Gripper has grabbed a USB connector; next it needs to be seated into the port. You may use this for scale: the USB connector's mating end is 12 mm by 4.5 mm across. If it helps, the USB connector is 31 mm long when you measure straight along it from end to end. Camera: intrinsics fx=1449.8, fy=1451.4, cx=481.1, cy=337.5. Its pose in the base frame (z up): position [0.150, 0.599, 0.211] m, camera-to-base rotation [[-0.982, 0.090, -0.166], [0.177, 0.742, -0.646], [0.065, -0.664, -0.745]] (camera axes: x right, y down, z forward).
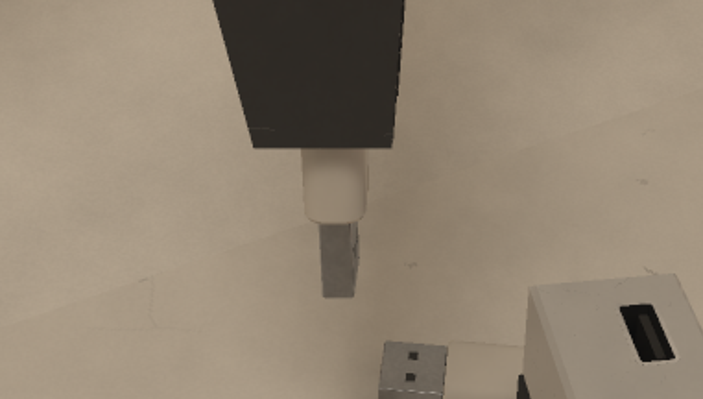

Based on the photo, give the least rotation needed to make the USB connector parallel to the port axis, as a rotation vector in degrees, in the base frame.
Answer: [-9, 0, 0]

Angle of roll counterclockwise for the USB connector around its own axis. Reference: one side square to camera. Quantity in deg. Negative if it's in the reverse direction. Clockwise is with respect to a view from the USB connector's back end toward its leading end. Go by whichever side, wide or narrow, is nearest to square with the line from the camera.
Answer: -5

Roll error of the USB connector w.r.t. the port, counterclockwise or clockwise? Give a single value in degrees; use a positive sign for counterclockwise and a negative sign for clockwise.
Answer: -10

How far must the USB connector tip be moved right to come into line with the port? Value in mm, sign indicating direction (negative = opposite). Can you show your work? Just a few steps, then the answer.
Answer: Leading end at [341, 278], port at [646, 332]
Gap along the axis ≈ 3.0 mm
Pushed straight in, it lands at [341, 294]
Its miss has a component of 306.3 px left
Scale that way ≈ 6.96 px/mm
Offset = 306.3 / 6.96 = 44.0 mm
=> 44.0

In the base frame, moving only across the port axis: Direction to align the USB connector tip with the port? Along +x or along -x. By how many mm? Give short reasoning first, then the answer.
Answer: Move right ≈ 44.0 mm, along [-0.97, 0.22, 0.03]
Move farther from the camera ≈ -4.7 mm, along [-0.23, -0.96, -0.14]
x: 44.0 × -0.97 + -4.7 × -0.23 = -41.6 mm
=> -x, 41.6 mm

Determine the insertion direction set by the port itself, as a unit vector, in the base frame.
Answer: [0.00, 0.14, -0.99]

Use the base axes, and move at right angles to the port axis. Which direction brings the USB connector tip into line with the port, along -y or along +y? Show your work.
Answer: Move right ≈ 44.0 mm, along [-0.97, 0.22, 0.03]
Move farther from the camera ≈ -4.7 mm, along [-0.23, -0.96, -0.14]
y: 44.0 × 0.22 + -4.7 × -0.96 = 14.2 mm
=> +y

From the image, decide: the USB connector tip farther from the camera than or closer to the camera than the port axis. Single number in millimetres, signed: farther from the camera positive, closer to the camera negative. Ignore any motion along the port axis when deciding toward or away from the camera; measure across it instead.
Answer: 4.7

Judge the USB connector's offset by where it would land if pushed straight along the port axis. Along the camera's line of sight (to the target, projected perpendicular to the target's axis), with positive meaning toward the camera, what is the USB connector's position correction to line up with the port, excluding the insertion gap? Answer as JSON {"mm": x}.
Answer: {"mm": 4.7}

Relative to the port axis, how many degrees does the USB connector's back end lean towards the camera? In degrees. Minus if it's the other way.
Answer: -9

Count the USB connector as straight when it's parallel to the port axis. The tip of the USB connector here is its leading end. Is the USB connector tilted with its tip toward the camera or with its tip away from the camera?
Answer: It's tilted 9° with its tip toward the camera.

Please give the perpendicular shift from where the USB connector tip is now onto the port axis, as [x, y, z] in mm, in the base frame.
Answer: [-41.8, 14.3, 2.1]
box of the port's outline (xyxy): [618, 303, 676, 362]
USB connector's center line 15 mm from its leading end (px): [336, 182]
